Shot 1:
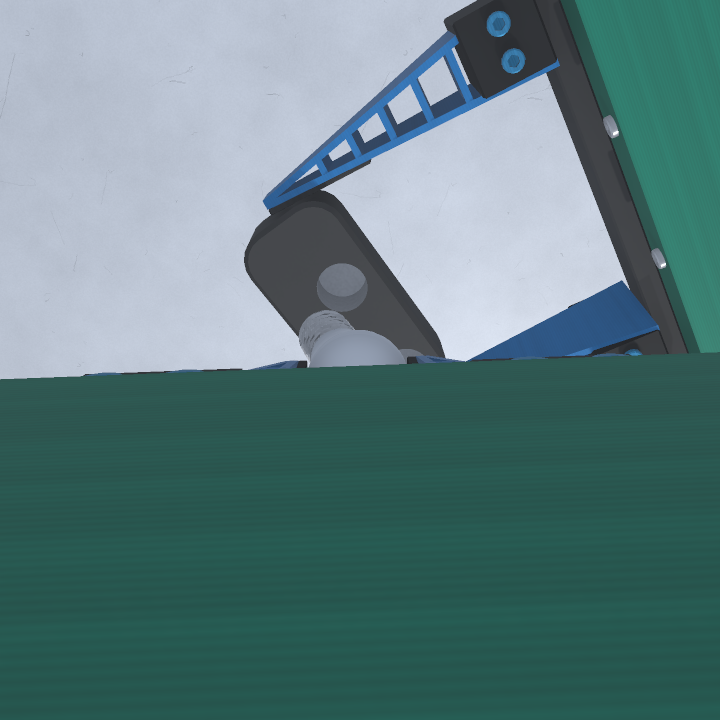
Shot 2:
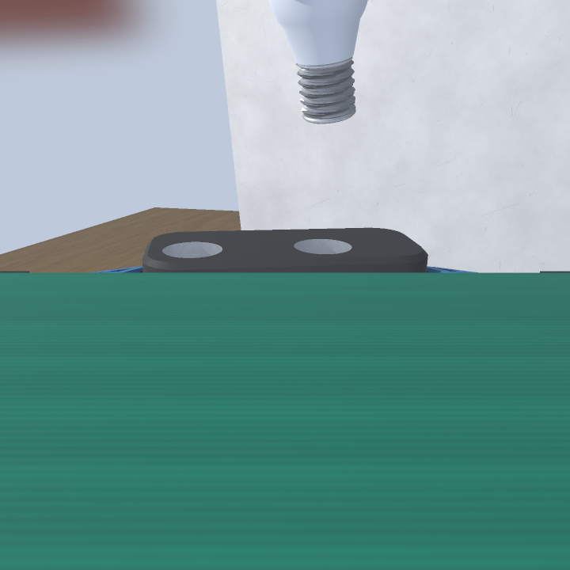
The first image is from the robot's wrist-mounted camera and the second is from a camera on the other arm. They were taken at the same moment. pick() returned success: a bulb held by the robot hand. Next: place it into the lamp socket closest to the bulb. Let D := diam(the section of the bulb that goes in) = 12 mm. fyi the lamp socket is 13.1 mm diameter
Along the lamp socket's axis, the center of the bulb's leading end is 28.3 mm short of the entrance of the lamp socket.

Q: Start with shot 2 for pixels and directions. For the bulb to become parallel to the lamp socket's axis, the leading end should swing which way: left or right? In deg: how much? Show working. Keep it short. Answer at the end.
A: Leading end at (329, 115)
20 mm back along its center line: (320, 14)
If it were straight, that would be at (332, 13)
The difference has a component of 11.8 px left
At about 4.98 px/mm, that's 11.8 / 4.98 = 2.4 mm
Its tail end leans asin(2.4 / 20) = 7° that way, so its leading end points right
=> left, 7°
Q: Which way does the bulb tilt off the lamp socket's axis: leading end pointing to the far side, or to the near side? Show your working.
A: If it were straight, the bulb would be seen about 88° from end-on
It's seen about 72° from end-on
Its tail end leans 88 - 72 = 16° to the near side, so its leading end points to the far side
=> far side
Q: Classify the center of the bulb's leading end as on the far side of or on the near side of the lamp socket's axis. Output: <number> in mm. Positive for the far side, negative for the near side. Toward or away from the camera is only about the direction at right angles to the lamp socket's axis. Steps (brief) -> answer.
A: Shot 2: leading end at (329, 115), lamp socket at (322, 246)
Shot 1: leading end at (323, 334), lamp socket at (342, 287)
Let g be the gap along the axis, d the offset away from shot 2's camera, and s the offset to the right in shot 2
s ≈ 0.4 mm
In shot 2 it looks 28.4 mm out along the axis: 0.96 g + 0.26 d = 28.4
In shot 1 it looks -3.9 mm across the axis (right is positive): -0.91 d - 0.42 s = -3.9
Solving: g = 28.5 mm, d = 4.1 mm
=> +4.1
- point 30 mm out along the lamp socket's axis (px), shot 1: (341, 331)
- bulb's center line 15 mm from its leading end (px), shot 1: (343, 361)
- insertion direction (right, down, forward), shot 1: [-0.02, -0.41, 0.91]
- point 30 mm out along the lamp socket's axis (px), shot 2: (327, 107)
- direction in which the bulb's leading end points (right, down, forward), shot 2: [0.13, 0.82, 0.55]
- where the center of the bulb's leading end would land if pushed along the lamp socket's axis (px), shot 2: (324, 241)
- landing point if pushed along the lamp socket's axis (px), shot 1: (326, 292)
